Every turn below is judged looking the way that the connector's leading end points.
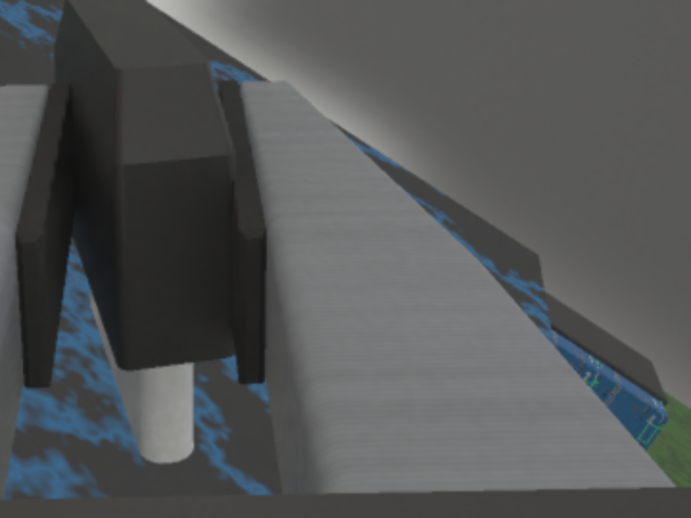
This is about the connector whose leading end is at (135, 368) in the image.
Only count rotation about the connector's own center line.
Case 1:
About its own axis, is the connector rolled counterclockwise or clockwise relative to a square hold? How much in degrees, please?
12° counterclockwise

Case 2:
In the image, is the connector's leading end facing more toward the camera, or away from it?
away

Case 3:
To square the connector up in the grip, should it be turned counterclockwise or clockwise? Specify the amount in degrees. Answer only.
12° clockwise
